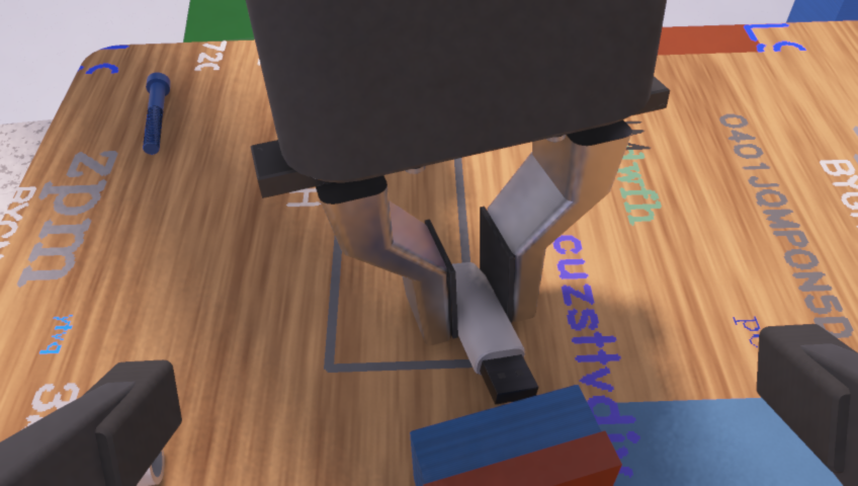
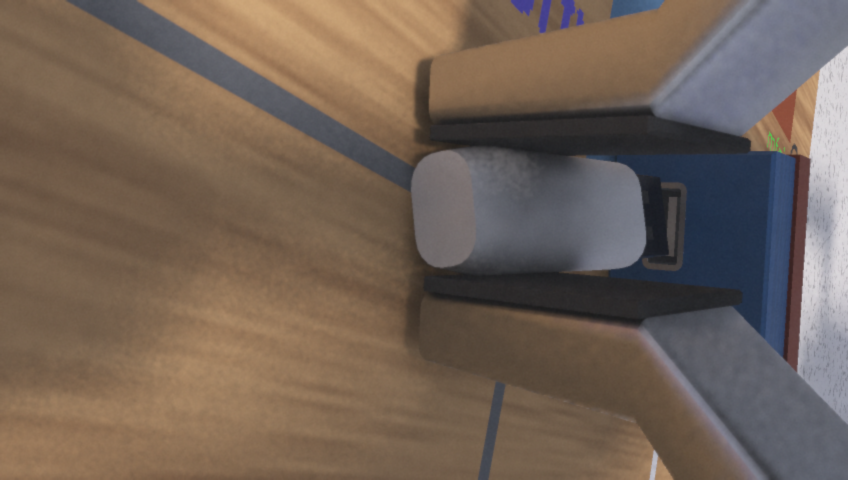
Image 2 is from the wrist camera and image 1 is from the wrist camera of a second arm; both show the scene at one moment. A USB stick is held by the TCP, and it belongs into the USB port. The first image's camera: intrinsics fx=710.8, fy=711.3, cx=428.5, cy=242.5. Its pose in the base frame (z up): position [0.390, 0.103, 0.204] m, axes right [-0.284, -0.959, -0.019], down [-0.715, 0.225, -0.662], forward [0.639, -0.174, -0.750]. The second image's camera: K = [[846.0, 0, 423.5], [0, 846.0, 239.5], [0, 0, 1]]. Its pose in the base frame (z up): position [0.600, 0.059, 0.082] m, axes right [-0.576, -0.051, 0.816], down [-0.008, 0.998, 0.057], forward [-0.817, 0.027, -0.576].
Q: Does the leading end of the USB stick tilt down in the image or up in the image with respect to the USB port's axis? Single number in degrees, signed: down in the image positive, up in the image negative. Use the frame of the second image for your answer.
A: -1

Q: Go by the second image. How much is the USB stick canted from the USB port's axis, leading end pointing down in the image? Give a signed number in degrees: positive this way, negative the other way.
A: -1

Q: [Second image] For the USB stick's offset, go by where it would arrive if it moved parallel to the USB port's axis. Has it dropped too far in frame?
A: No

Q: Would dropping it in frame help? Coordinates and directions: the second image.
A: Yes

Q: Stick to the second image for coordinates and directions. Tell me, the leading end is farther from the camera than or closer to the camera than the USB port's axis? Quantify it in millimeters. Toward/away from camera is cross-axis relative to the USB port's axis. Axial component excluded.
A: Closer, 1 mm

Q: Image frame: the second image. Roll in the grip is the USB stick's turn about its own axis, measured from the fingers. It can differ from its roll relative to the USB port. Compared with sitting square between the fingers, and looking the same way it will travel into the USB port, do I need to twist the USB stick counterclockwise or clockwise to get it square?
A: clockwise

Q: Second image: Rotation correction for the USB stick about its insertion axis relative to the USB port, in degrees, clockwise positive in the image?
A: +10

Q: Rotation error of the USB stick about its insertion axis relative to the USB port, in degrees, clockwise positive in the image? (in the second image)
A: -10

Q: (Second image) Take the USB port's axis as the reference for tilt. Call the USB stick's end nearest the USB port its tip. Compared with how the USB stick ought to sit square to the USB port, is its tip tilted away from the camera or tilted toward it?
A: Toward it

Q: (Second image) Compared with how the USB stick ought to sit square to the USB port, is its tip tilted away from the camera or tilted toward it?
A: Toward it
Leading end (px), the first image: (517, 396)
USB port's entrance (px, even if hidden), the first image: (524, 428)
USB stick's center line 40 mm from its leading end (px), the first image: (466, 293)
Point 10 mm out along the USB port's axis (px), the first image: (511, 394)
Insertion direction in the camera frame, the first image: [0.28, 0.72, -0.64]
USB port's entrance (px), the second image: (664, 226)
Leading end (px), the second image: (651, 217)
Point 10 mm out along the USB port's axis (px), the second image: (641, 224)
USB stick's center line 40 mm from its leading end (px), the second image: (492, 211)
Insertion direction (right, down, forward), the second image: [0.58, 0.01, 0.82]
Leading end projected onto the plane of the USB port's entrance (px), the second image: (670, 219)
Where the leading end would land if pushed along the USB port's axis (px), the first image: (529, 424)

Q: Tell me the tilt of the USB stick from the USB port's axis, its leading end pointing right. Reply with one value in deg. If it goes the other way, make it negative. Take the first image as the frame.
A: 3

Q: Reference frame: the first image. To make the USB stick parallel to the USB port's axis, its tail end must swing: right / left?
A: Right
